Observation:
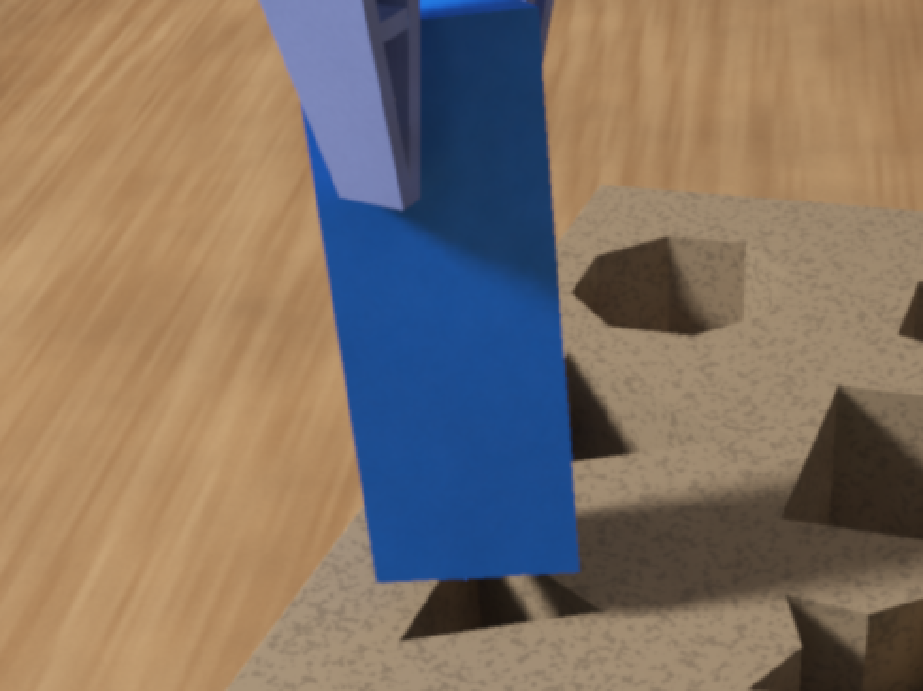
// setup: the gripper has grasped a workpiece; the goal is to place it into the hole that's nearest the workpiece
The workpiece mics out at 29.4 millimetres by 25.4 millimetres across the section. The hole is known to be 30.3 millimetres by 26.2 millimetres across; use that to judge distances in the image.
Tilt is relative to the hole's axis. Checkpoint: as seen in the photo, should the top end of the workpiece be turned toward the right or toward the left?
right

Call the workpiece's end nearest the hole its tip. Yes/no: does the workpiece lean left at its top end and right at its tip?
yes

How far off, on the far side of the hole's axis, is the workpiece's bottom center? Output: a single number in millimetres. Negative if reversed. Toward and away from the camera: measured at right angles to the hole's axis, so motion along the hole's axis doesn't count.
0

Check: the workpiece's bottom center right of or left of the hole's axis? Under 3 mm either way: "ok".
ok

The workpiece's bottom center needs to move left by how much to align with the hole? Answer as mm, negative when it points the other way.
-1

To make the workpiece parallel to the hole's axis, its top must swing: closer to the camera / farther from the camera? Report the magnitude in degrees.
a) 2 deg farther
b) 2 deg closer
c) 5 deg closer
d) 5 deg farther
b

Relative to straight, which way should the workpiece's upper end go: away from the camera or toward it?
Its upper end should go toward the camera.

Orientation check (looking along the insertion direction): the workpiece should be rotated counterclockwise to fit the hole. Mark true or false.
True

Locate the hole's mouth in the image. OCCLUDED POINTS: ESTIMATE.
[491, 591]

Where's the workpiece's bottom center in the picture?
[479, 544]

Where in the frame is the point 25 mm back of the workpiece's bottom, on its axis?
[463, 396]

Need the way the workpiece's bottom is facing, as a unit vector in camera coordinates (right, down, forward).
[0.13, 0.80, 0.59]

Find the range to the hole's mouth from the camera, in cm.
26.4 cm

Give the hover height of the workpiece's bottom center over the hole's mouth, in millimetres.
8

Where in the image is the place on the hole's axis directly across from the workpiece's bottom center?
[488, 545]

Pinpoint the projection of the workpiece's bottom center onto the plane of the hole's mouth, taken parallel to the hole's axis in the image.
[483, 590]
